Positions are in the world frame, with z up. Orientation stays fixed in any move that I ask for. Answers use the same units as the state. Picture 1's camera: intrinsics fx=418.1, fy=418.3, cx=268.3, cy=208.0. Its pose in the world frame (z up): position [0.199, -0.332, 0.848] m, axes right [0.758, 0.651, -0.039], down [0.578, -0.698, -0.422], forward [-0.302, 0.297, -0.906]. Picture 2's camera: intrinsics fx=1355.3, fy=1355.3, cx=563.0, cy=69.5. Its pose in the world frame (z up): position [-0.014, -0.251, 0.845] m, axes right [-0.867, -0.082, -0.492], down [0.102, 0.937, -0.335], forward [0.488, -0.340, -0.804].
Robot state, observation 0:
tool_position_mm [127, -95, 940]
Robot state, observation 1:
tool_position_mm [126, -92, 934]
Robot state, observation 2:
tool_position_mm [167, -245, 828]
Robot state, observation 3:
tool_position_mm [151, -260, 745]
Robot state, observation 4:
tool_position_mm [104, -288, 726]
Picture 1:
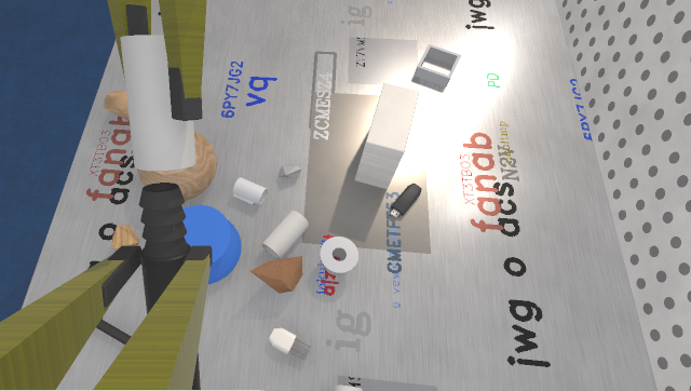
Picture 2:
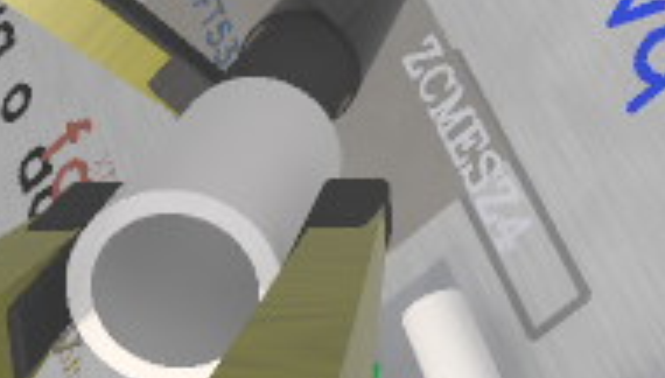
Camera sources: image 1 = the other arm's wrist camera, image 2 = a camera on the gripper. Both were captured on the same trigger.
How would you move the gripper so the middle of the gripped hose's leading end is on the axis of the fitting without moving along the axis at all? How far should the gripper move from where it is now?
[0, -3, 2]
